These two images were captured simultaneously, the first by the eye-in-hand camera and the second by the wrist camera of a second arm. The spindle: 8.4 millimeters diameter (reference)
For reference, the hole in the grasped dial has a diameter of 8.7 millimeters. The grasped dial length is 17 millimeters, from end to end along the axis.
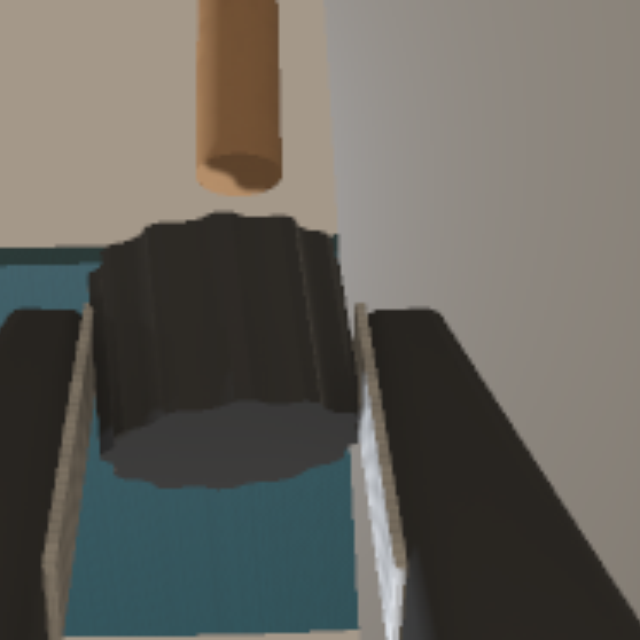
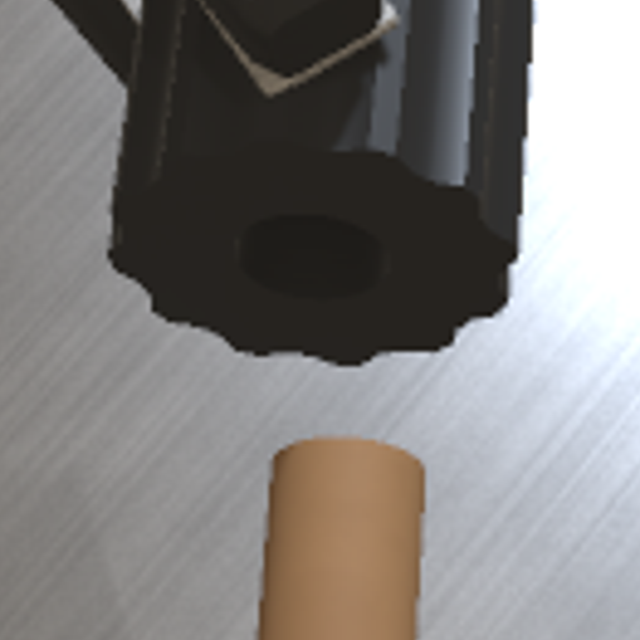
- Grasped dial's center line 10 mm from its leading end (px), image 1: [225, 370]
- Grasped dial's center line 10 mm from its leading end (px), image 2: [327, 109]
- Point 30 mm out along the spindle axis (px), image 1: [240, 469]
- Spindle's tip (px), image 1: [238, 175]
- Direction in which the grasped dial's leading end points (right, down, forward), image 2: [-0.09, 0.80, -0.59]
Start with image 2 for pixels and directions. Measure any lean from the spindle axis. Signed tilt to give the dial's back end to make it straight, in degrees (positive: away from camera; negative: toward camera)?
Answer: -6°
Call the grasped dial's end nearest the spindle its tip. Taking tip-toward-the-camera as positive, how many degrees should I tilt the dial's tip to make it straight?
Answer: -6 degrees
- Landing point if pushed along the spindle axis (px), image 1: [214, 162]
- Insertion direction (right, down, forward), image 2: [-0.07, 0.86, -0.51]
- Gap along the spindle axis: 12 mm
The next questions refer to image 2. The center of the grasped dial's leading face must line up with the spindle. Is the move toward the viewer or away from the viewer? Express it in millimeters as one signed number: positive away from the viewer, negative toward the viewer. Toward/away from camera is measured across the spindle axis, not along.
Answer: 2
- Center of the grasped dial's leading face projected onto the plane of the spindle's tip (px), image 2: [296, 450]
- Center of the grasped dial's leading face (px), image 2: [311, 257]
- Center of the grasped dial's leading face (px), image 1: [213, 270]
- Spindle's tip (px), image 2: [348, 468]
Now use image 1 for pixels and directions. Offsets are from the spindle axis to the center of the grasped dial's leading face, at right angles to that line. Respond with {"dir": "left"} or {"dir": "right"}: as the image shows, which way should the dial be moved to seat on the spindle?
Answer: {"dir": "right"}
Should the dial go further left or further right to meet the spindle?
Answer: right
